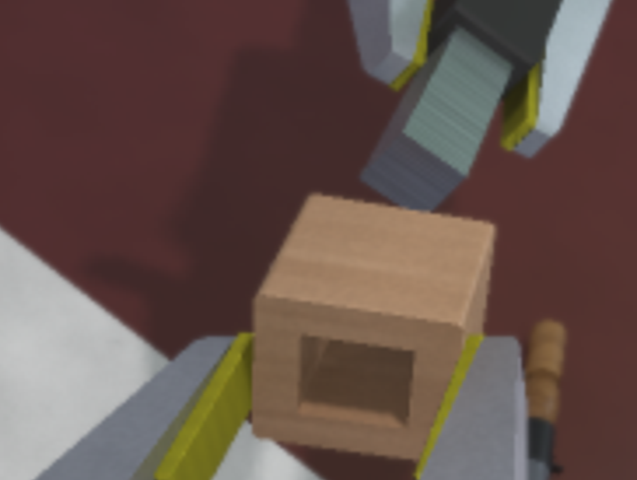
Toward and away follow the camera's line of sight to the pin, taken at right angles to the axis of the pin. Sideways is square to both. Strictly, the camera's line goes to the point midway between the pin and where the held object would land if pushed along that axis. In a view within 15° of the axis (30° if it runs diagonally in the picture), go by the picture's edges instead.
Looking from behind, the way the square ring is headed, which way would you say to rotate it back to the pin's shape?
Clockwise.
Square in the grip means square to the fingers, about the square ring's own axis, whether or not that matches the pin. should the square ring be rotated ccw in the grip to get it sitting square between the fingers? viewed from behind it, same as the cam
yes
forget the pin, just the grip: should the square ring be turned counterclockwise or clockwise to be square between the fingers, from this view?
counterclockwise
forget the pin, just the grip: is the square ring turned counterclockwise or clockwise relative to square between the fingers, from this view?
clockwise
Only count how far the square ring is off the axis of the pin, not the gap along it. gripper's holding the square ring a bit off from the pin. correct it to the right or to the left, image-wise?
to the left
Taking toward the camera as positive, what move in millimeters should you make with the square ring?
-2 mm
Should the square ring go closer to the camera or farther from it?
Farther
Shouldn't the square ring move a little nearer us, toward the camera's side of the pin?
No
